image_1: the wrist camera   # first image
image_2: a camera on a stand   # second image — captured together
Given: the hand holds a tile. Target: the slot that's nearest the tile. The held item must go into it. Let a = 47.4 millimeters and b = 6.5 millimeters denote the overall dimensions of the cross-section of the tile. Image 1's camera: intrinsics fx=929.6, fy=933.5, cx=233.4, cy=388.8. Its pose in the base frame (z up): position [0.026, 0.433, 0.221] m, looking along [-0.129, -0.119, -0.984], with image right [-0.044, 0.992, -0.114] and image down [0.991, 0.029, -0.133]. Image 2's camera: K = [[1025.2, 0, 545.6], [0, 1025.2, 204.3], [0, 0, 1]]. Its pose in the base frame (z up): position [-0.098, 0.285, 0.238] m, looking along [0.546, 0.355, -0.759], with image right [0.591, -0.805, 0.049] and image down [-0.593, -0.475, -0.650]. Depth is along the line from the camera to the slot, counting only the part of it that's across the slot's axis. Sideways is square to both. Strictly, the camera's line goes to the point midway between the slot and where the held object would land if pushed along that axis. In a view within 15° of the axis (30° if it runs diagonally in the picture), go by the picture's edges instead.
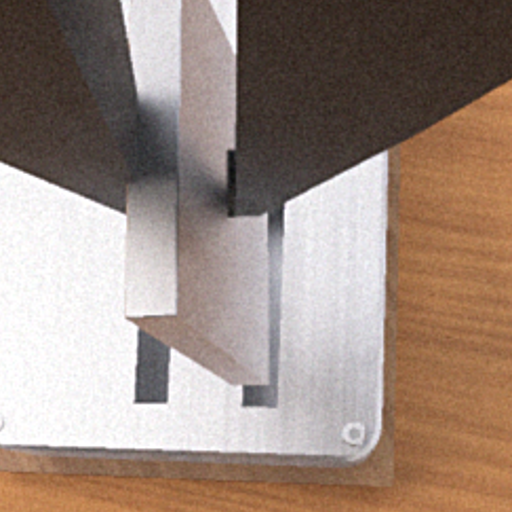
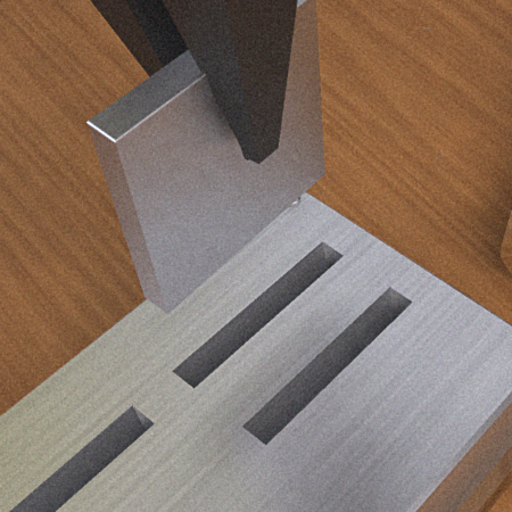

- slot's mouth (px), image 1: (264, 292)
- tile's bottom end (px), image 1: (250, 253)
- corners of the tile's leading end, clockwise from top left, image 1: (232, 127), (267, 124), (268, 384), (232, 385)
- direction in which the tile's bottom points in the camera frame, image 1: [0.23, 0.14, 0.96]
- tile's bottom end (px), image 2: (240, 232)
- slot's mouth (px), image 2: (262, 310)
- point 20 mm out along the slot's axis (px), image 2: (247, 259)
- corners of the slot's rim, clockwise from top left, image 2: (171, 371), (322, 241), (343, 255), (194, 388)
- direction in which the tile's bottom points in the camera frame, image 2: [-0.14, 0.59, 0.80]
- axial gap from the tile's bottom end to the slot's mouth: 30 mm
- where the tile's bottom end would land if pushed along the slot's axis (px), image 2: (262, 310)
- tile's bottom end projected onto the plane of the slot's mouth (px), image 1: (264, 292)
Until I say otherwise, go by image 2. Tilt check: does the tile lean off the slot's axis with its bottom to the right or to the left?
left
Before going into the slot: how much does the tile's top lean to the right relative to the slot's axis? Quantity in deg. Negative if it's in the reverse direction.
3
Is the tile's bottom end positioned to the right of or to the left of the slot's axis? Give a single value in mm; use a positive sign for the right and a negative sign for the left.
0
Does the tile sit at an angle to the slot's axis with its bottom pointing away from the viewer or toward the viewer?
away
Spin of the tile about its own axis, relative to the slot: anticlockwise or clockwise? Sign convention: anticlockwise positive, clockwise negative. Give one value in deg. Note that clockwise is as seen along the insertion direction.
3
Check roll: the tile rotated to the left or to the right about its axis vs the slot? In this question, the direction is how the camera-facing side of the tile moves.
right
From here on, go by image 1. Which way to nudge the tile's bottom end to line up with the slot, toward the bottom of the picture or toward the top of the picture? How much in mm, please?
0 mm
